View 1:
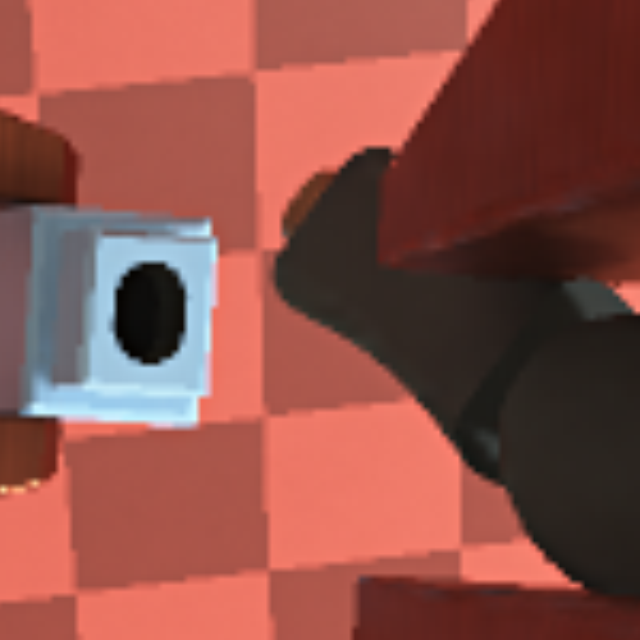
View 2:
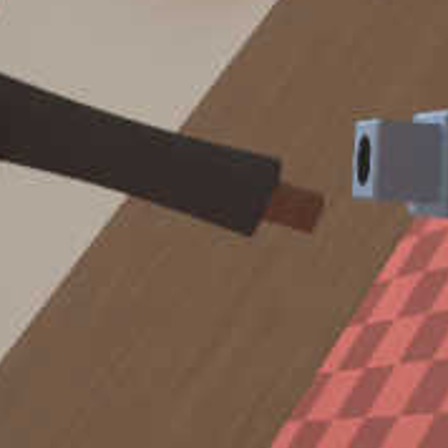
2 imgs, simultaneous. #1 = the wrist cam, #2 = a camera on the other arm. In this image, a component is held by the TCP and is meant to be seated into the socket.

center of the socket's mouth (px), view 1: [150, 312]
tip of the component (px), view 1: [318, 211]
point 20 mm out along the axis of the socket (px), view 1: [249, 304]
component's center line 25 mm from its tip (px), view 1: [446, 307]
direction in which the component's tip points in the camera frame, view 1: [-0.24, -0.26, 0.94]
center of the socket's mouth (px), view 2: [363, 160]
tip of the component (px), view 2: [315, 213]
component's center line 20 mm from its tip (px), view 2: [145, 162]
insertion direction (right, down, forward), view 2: [0.92, 0.05, 0.39]
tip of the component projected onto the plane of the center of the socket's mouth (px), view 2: [335, 214]
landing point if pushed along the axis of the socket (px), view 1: [306, 213]
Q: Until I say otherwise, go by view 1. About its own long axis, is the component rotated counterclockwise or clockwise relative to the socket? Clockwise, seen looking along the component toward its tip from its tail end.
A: clockwise
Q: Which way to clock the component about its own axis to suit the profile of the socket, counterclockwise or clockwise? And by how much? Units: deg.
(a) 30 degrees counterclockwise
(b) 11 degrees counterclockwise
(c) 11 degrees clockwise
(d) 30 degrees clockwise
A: a
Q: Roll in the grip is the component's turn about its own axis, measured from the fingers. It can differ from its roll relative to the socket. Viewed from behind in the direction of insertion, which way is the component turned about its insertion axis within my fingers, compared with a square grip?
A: Clockwise
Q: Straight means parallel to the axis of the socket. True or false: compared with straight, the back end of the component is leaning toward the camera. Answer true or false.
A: true
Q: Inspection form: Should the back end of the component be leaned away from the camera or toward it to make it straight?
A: The back end should be leaned 4° away from the camera.
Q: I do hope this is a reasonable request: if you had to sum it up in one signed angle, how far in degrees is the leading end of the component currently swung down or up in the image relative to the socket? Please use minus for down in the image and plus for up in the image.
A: +13°
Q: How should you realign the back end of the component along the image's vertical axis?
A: Tilt it up
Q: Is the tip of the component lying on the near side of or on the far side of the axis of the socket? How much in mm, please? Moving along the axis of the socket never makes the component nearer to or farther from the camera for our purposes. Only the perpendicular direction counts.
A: 9 mm to the far side
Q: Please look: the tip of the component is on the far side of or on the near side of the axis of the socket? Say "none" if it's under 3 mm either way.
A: far side
